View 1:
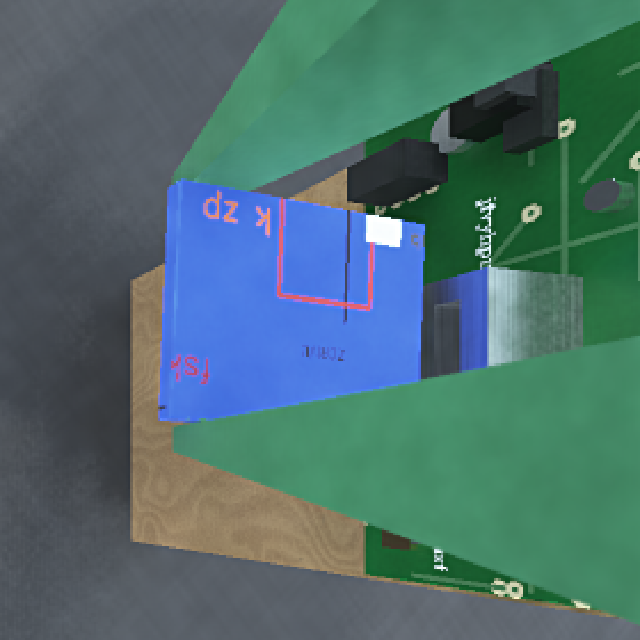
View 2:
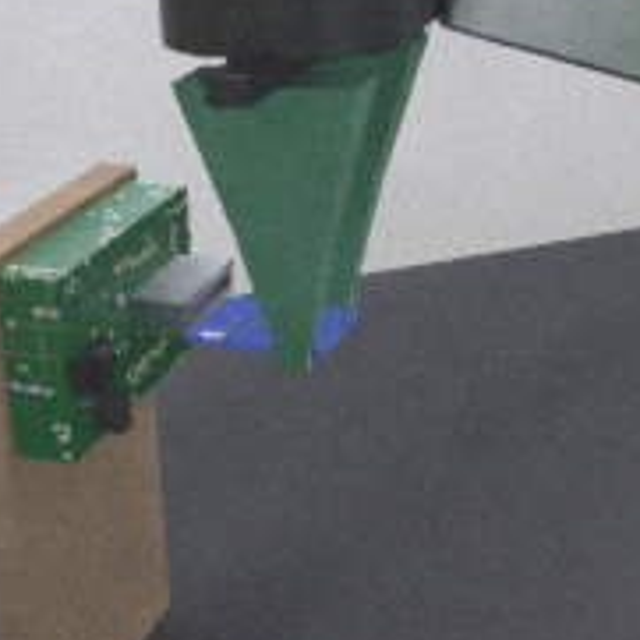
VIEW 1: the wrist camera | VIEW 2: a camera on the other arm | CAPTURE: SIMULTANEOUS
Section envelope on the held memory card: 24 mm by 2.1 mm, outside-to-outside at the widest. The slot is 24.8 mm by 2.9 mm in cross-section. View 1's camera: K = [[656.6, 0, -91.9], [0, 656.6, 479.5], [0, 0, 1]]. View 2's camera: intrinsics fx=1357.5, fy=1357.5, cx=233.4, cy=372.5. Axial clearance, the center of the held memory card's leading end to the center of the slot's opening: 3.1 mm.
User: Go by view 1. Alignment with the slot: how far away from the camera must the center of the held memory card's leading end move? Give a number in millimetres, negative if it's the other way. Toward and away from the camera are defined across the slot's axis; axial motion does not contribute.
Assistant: -3

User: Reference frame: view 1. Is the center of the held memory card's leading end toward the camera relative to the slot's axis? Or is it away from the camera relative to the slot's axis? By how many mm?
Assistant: away, 3 mm

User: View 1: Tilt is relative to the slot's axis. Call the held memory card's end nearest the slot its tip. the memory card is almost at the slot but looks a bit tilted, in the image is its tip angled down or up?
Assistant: its tip is angled down.

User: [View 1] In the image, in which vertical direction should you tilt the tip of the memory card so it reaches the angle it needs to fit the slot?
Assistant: Up

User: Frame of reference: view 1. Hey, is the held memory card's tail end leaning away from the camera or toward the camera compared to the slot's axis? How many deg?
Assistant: 0°

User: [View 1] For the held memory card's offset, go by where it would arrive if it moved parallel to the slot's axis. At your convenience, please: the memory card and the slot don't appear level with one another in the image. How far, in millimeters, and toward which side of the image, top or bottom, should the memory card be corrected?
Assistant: Toward the bottom, 9 mm

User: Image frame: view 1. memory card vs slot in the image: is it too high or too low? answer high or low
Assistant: high
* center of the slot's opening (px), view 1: [447, 412]
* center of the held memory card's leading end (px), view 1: [412, 333]
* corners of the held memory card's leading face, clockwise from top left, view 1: [407, 232], [426, 225], [418, 438], [399, 439]
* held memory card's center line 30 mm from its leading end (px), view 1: [185, 303]
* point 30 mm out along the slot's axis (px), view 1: [217, 405]
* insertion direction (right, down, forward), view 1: [0.97, 0.00, 0.23]
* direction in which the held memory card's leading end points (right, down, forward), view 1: [0.97, 0.05, 0.25]
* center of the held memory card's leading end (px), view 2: [207, 318]
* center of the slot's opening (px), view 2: [209, 297]
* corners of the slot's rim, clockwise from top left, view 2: [188, 310], [229, 273], [229, 284], [189, 322]
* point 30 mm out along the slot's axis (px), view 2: [332, 309]
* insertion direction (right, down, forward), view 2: [-0.93, -0.12, 0.35]
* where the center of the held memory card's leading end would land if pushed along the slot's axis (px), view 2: [195, 317]
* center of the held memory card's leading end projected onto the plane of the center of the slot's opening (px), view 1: [434, 335]

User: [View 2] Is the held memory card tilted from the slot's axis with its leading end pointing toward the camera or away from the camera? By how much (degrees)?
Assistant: away, 3°

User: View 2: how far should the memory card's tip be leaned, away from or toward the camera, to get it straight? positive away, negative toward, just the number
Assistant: -3°

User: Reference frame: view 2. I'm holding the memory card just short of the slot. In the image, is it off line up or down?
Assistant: down

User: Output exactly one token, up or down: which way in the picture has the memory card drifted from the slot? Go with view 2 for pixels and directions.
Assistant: down
